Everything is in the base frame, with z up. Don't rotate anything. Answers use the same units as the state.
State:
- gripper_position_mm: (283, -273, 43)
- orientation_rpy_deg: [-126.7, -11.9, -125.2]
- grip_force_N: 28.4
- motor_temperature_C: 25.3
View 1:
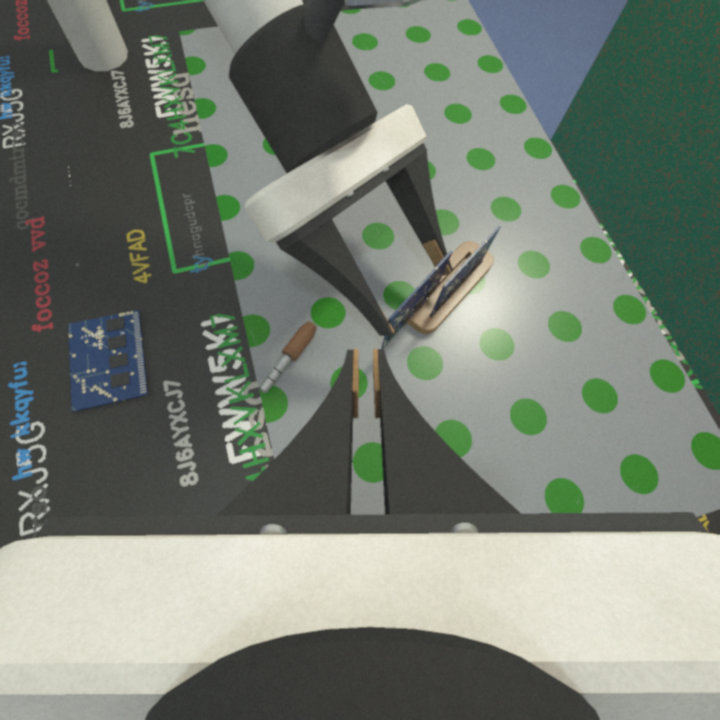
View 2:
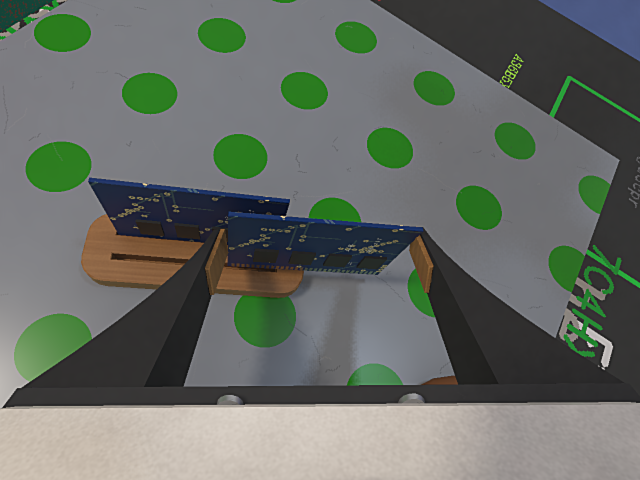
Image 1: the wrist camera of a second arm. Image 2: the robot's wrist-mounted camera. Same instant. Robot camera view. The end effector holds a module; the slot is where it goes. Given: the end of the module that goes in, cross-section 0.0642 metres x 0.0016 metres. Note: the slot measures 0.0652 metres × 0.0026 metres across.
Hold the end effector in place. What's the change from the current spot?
(0, 0, 0)
